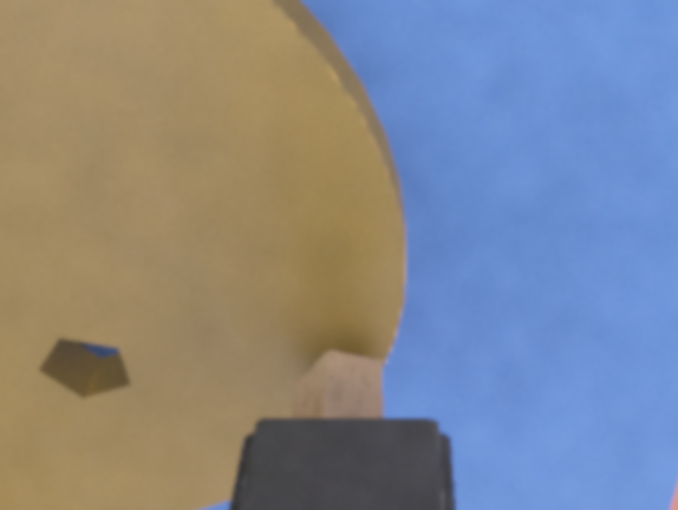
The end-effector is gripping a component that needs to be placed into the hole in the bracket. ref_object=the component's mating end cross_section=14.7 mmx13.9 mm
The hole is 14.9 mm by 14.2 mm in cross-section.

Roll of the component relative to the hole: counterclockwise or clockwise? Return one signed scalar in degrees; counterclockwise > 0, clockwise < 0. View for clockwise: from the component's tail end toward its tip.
-2

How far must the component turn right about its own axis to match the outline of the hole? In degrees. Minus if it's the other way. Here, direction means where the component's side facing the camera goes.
-2
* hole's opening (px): [86, 368]
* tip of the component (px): [344, 376]
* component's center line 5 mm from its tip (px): [343, 406]
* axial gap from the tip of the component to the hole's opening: 1.3 mm
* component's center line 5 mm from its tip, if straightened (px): [342, 407]
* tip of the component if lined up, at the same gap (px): [82, 376]
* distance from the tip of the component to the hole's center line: 42.2 mm
